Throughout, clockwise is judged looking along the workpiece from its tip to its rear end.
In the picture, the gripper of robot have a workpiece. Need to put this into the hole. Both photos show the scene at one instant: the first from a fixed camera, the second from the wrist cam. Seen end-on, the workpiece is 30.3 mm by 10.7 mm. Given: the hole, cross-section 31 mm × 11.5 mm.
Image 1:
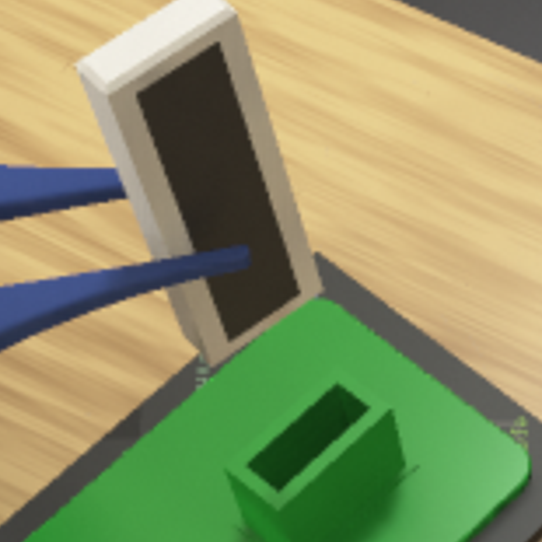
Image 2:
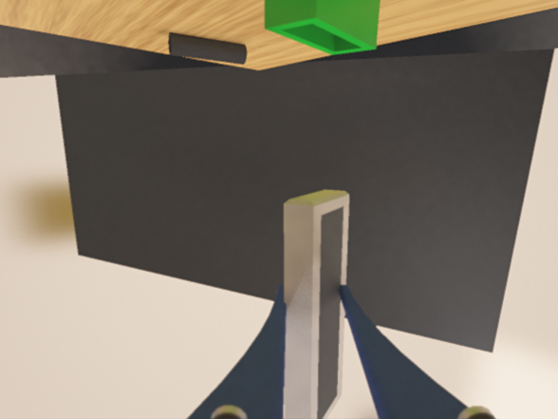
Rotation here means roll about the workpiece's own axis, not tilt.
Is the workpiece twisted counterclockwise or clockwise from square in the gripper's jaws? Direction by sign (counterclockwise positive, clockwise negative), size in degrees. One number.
-30
